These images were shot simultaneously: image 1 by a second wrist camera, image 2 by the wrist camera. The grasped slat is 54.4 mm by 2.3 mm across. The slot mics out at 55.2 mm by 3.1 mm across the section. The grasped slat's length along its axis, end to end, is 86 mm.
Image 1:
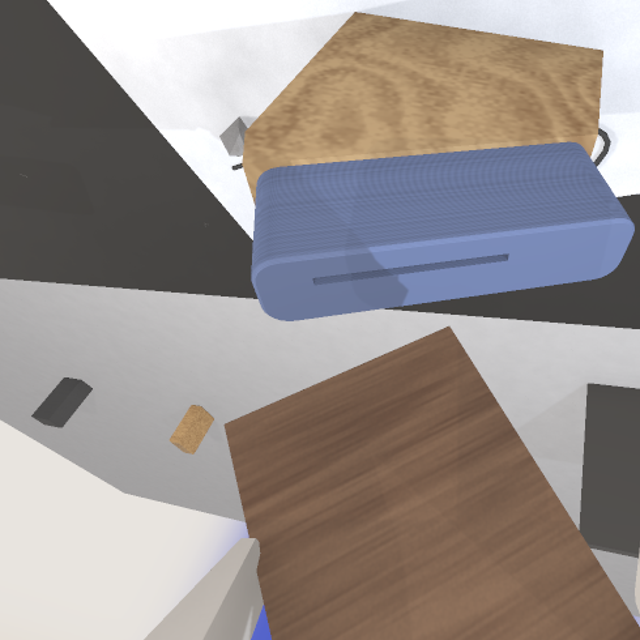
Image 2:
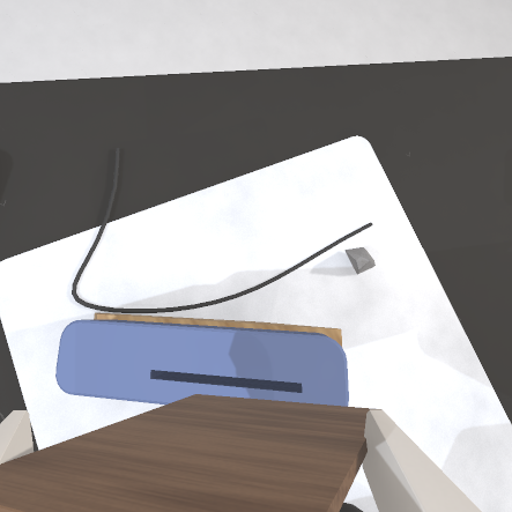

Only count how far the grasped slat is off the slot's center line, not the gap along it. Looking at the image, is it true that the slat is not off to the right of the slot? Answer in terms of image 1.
Yes

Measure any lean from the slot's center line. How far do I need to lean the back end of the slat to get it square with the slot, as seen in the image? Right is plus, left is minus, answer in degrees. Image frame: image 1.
-15°

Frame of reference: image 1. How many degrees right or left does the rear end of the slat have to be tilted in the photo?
15° left.

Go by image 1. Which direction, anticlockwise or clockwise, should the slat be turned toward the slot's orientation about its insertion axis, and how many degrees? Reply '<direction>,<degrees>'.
clockwise,3

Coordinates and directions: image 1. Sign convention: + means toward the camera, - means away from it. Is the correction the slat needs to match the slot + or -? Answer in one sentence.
The correction is -.

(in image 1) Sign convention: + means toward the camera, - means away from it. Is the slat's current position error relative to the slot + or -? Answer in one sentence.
The error is +.
